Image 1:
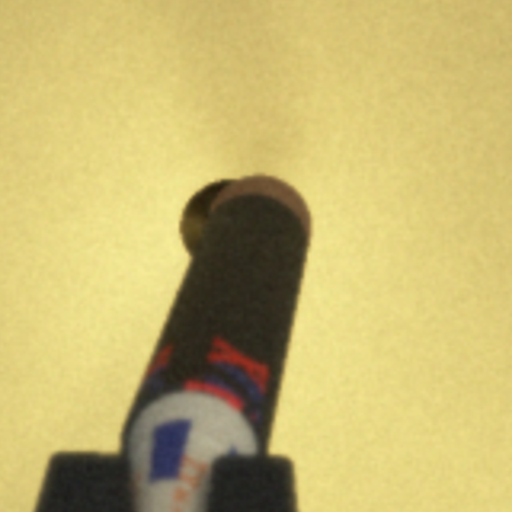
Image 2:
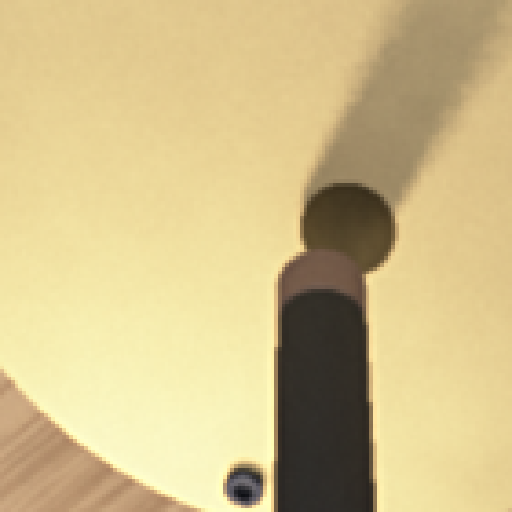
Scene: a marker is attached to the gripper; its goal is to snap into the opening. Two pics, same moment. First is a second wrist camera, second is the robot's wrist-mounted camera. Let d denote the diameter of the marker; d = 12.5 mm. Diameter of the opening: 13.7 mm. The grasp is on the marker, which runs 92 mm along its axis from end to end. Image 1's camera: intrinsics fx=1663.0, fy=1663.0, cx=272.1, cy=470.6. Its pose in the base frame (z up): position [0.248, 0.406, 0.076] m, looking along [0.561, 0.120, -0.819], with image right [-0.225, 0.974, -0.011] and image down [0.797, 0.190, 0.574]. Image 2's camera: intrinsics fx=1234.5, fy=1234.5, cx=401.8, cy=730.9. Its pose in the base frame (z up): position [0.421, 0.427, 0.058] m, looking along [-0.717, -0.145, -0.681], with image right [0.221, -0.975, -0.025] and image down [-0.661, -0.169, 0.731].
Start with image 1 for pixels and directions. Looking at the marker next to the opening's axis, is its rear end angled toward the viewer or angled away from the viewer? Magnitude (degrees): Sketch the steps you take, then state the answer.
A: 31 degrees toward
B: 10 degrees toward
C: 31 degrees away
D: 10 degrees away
If it were straight, the marker would be seen about 27° from end-on
It's seen about 17° from end-on
Its rear end leans 27 - 17 = 10° toward the viewer, so its leading end points away from the viewer
Answer: B
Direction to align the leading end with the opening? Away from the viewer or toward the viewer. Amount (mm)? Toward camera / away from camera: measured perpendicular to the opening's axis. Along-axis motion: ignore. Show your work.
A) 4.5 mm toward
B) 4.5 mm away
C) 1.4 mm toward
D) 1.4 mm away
Image 1: leading end at (260, 223), opening at (234, 229)
Image 2: leading end at (321, 284), opening at (348, 231)
Let g be the gap along the axis, d the offset away from image 1's camera, and s the offset to the right in image 1
s ≈ 3.2 mm
In image 1 it looks -0.9 mm out along the axis: 0.45 g + 0.89 d - 0.02 s = -0.9
In image 2 it looks 7.3 mm out along the axis: 0.43 g - 0.9 d + 0.09 s = 7.3
Solving: g = 7.0 mm, d = -4.5 mm
Answer: B
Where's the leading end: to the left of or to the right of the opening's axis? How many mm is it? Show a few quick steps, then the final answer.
Leading end at (260, 223), opening at (234, 229)
Gap along the axis ≈ 7.0 mm
Pushed straight in, it lands at (261, 197)
Its miss has a component of 25.8 px to the right
Scale that way ≈ 8.08 px/mm
Offset = 25.8 / 8.08 = 3.2 mm
Answer: 3.2 mm right
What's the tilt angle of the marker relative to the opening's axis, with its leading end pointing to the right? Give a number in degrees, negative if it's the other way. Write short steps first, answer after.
Leading end at (260, 223)
50 mm back along its center line: (213, 380)
If it were straight, that would be at (252, 461)
The difference has a component of 42.1 px to the left
At about 10.67 px/mm, that's 42.1 / 10.67 = 3.9 mm
Its rear end leans asin(3.9 / 50) = 4° that way, so its leading end points to the right
Answer: 4
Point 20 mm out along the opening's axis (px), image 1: (229, 308)
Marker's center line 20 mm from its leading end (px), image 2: (323, 382)
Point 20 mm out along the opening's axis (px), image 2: (339, 301)
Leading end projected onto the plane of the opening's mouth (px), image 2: (324, 260)
